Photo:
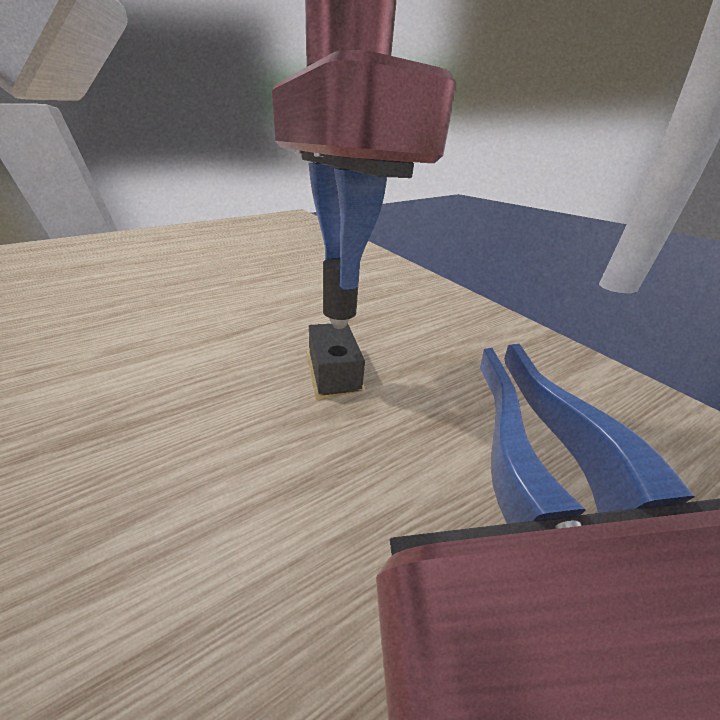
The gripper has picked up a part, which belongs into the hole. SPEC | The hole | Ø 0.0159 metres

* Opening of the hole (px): (337, 350)
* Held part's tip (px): (339, 325)
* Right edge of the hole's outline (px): (347, 351)
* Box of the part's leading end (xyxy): [333, 322, 345, 328]
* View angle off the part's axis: 61.0°
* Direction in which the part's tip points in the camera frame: [-0.07, 0.81, 0.58]
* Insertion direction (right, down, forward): [-0.07, 0.81, 0.58]
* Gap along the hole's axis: 23 mm
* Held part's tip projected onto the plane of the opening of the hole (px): (338, 351)
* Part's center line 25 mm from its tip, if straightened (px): (340, 295)
